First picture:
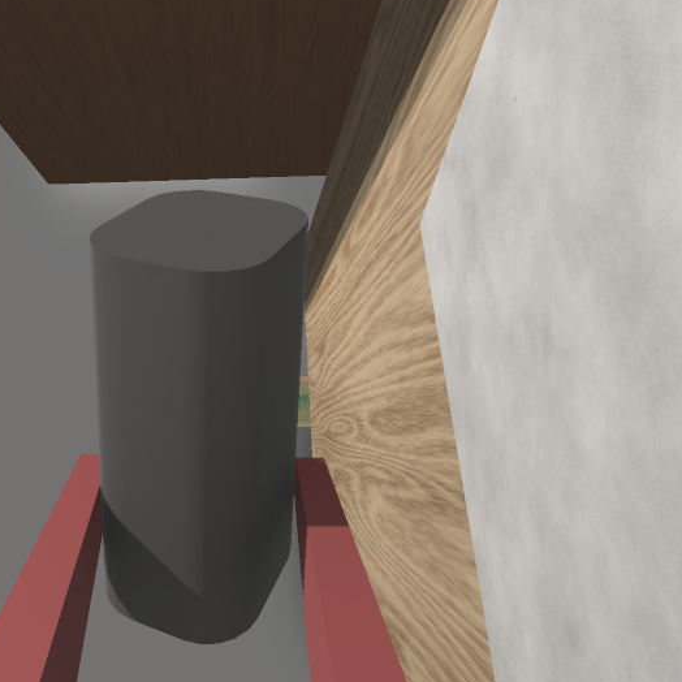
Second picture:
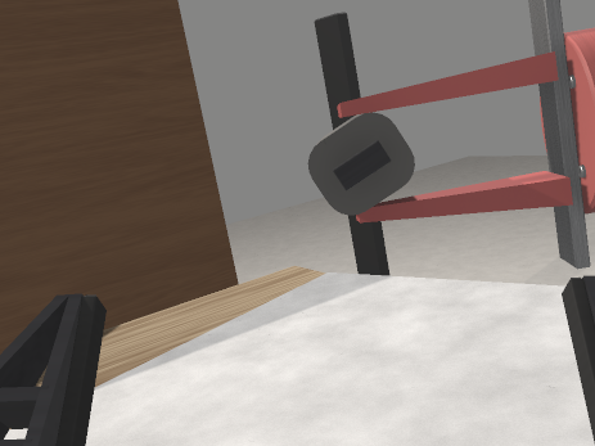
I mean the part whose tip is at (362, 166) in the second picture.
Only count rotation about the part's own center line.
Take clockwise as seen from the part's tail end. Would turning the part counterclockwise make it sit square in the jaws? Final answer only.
yes
